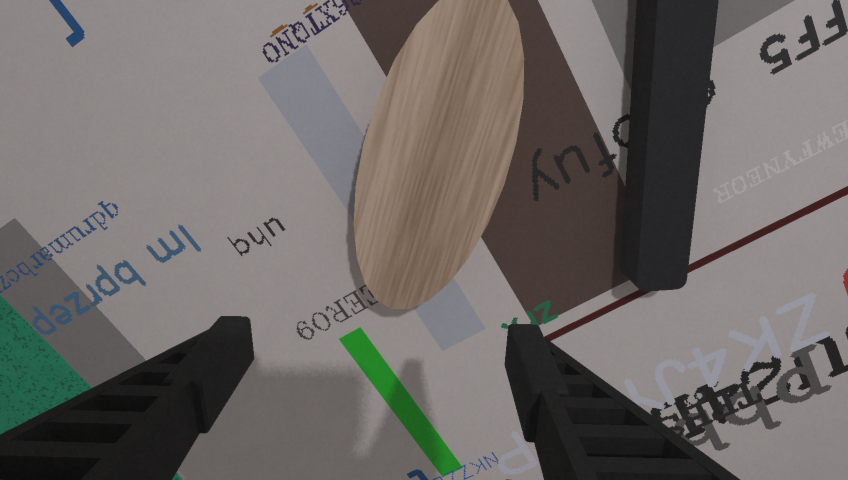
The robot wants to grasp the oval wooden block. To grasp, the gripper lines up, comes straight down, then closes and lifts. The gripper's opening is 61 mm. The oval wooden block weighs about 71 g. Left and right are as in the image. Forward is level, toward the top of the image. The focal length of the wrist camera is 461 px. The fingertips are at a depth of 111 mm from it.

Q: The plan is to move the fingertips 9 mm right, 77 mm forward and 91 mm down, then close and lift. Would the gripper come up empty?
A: Yes.

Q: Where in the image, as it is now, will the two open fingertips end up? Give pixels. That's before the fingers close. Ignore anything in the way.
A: [339, 29] and [503, 34]

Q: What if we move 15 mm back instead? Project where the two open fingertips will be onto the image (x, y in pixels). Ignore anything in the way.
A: [260, 390] and [502, 396]

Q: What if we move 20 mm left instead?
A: [170, 337] and [422, 344]
